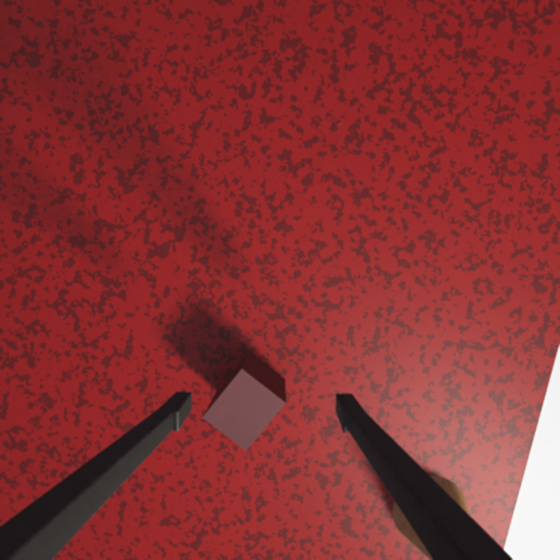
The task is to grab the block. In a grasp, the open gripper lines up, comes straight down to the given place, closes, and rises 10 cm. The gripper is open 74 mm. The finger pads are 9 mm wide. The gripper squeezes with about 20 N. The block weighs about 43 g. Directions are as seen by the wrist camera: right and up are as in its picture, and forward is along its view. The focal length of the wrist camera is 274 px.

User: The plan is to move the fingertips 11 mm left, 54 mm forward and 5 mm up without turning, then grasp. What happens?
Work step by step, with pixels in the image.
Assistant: Open fingertips: [200, 360] and [304, 360]
Their height above the table: 8 mm
Way in: clear.
The fingers overlap it by 27 mm from their tips.
They meet a corner or a slope.
That's too steep for friction to hold.
Answer: It slips out as the fingers close.

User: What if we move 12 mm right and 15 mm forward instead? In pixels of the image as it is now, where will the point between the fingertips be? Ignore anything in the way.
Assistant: [286, 389]

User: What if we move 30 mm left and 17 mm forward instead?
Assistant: [213, 388]

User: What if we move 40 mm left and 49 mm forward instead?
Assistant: [209, 370]

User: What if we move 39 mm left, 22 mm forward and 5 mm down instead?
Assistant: [200, 392]
